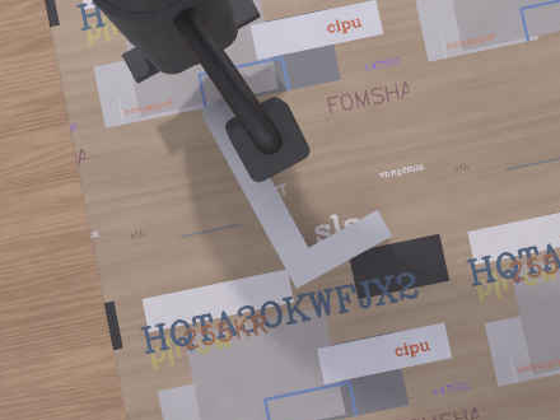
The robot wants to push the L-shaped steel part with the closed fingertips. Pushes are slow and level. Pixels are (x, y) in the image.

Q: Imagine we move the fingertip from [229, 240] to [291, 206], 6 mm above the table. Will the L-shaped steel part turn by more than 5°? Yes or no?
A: No
